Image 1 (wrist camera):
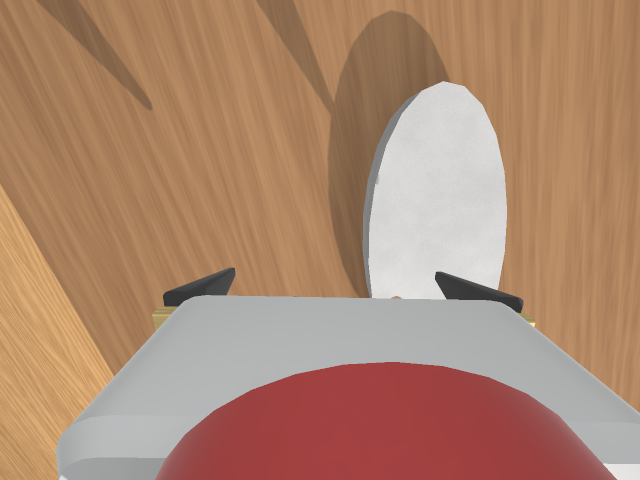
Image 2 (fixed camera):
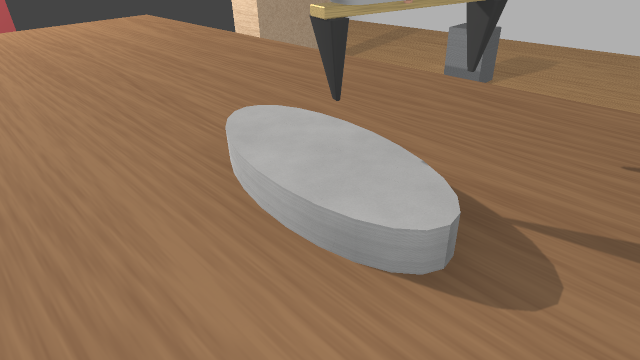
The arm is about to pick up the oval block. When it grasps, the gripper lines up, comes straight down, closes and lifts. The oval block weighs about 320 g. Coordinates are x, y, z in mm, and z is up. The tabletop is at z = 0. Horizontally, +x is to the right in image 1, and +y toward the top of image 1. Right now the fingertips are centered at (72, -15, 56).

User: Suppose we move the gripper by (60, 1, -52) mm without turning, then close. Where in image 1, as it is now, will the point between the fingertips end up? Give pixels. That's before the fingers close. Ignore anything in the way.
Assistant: (414, 240)

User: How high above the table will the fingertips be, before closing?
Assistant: 3 mm

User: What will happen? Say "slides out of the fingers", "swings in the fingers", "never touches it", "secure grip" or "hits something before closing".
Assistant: secure grip
